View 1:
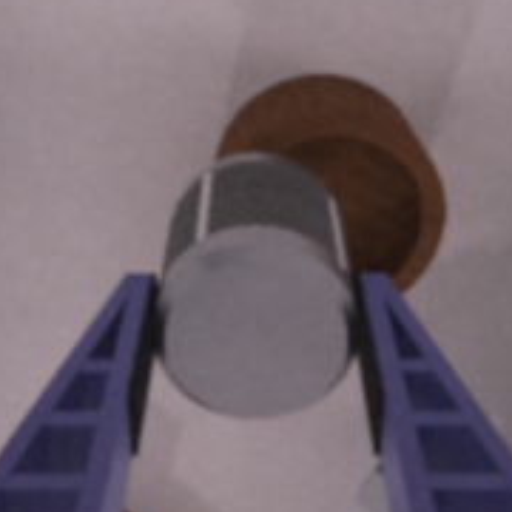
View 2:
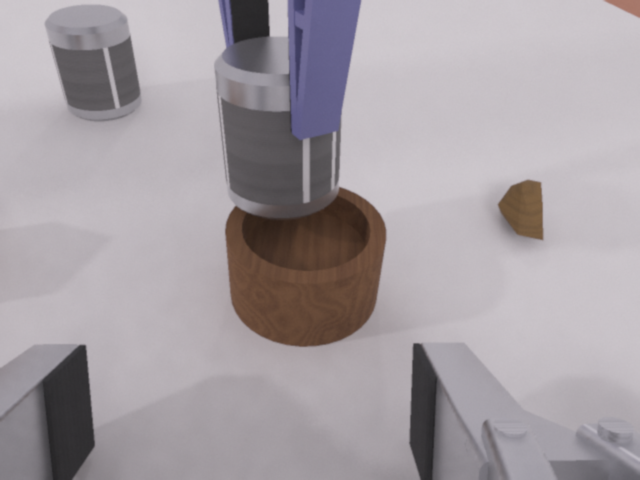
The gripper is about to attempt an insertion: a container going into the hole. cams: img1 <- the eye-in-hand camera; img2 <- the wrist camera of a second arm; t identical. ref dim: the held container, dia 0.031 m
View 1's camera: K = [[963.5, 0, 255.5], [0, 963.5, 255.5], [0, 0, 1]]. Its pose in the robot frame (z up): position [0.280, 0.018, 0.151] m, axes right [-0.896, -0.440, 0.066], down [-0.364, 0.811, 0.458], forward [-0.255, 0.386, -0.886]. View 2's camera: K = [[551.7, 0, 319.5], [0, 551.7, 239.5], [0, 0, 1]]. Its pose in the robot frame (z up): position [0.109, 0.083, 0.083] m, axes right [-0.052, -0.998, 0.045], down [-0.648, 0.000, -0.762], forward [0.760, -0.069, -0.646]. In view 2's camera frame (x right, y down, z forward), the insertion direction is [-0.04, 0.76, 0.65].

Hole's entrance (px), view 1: [332, 222]
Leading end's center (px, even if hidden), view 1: [255, 227]
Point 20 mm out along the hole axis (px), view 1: [348, 273]
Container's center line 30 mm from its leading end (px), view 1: [255, 311]
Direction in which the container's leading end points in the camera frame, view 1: [0.00, -0.46, 0.89]
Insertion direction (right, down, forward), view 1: [-0.07, -0.46, 0.89]
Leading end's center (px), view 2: [283, 192]
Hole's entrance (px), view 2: [306, 226]
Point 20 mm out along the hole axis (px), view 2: [308, 162]
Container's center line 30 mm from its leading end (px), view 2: [279, 89]
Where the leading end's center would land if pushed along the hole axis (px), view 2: [283, 197]
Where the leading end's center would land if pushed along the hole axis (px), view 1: [255, 223]
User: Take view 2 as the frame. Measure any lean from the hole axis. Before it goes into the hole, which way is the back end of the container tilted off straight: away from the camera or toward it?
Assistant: The back end is tilted 3.3° away from the camera.
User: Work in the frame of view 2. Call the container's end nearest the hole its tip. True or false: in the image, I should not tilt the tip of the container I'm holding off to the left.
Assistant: False
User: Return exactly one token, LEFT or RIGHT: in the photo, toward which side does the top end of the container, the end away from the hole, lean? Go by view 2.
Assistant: LEFT
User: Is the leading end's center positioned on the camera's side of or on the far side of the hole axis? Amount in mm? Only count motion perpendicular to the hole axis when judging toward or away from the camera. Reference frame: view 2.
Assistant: Far side, 12.8 mm
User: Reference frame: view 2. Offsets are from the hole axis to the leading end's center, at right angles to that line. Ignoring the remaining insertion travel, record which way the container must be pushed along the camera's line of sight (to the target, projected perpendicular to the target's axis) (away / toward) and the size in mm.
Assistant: Toward, 12.8 mm
